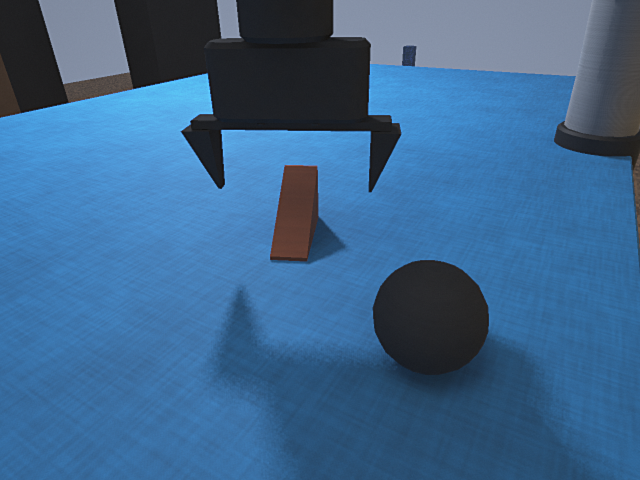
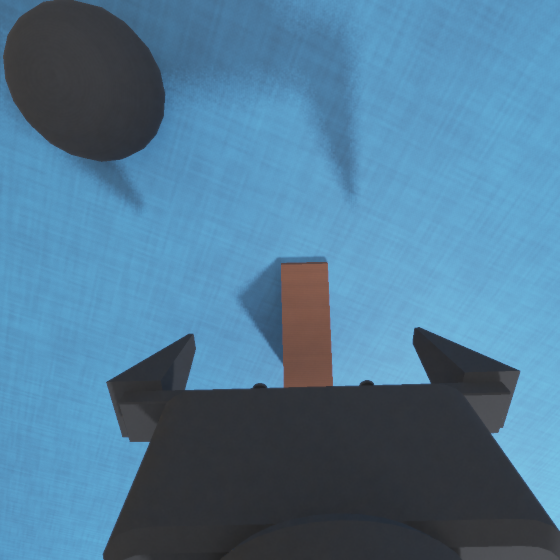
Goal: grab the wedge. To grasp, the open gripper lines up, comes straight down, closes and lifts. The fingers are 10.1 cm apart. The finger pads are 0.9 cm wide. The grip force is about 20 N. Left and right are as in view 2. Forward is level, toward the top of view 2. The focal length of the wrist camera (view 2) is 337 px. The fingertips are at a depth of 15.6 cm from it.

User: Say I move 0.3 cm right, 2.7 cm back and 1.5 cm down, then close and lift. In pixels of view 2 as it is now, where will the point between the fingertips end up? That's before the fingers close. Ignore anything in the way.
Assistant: (306, 366)

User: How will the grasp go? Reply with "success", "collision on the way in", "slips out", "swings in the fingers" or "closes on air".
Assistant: success

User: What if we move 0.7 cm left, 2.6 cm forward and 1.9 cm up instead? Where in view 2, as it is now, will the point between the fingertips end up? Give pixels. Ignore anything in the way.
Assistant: (290, 307)

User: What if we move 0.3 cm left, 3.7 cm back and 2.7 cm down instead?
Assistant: (293, 366)
